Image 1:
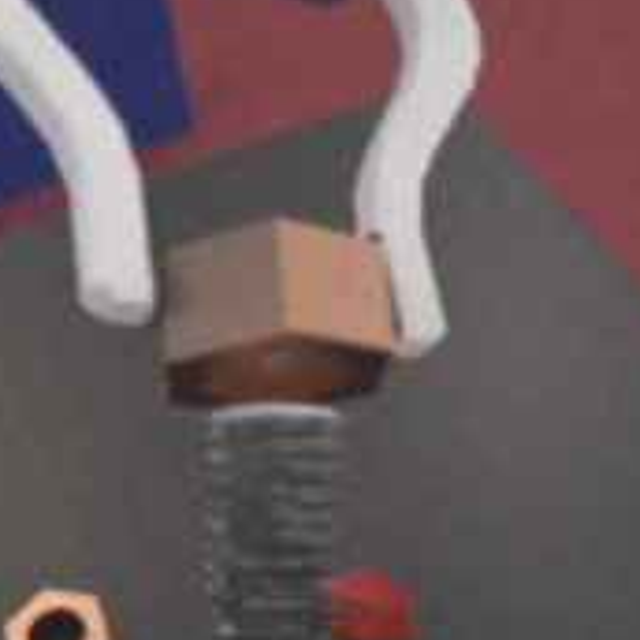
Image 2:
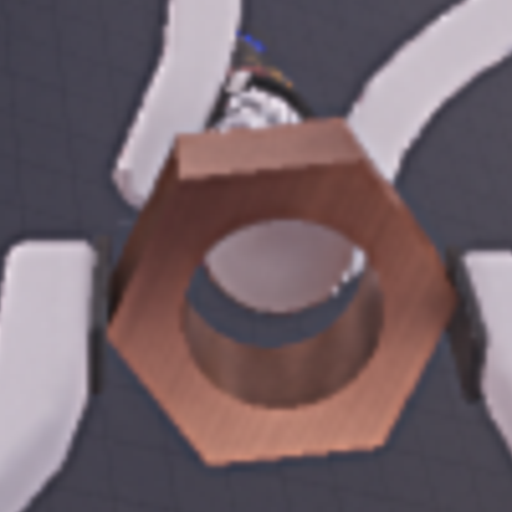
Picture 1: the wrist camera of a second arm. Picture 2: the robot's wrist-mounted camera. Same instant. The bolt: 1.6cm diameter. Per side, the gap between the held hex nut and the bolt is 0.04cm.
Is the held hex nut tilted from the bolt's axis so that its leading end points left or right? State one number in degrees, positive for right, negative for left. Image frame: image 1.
4

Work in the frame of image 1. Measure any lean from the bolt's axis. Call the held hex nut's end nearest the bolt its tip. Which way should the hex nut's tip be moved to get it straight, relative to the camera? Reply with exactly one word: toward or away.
away

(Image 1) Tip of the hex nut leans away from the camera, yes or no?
No

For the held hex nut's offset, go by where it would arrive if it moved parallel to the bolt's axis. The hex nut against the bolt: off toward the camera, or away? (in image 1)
away

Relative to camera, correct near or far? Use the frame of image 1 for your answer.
Near
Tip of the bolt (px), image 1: (275, 416)
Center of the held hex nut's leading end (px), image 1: (276, 379)
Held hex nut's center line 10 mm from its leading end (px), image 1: (269, 301)
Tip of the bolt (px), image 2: (279, 235)
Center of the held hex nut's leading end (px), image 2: (271, 261)
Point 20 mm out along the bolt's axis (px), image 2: (298, 282)
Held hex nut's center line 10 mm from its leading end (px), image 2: (280, 301)
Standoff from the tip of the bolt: 5 mm
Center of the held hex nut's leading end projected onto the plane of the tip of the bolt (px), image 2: (268, 251)
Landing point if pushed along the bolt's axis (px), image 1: (277, 419)

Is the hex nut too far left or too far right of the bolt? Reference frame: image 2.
left

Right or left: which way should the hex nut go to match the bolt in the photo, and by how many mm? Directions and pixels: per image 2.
Right, 1 mm

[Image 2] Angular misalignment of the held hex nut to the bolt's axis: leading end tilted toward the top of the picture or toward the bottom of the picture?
Up

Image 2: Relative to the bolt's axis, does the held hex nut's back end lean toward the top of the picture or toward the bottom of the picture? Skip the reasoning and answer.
Down
